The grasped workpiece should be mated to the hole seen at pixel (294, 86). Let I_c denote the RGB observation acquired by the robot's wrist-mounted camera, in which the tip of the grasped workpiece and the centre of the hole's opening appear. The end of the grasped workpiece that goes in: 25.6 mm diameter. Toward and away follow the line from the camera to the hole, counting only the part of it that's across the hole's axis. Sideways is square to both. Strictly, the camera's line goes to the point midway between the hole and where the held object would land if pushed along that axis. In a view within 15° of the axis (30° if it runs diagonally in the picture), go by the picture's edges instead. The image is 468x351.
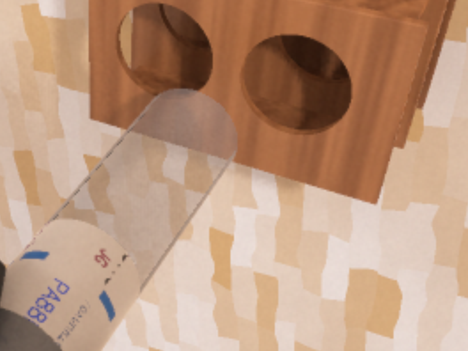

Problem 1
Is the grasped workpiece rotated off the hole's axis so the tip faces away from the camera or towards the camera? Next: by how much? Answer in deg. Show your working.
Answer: If it were straight, the grasped workpiece would be seen about 40° from end-on
It's seen about 40° from end-on
Its back end leans 40 - 40 = 0°
Final answer: 0°
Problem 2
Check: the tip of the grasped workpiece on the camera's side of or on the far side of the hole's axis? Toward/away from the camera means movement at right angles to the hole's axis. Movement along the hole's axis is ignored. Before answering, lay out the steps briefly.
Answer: Tip at (191,131), hole at (294,86)
Gap along the axis ≈ 22.3 mm
Pushed straight in, it lands at (225,88)
Its miss has a component of 40.8 px away from the camera
Scale that way ≈ 3.19 px/mm
Offset = 40.8 / 3.19 = 12.8 mm
Final answer: far side
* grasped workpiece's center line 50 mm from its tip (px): (100,248)
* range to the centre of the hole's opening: 23.8 cm
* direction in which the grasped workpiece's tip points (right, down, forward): [0.51, -0.60, 0.62]
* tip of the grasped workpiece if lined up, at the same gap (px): (263,131)
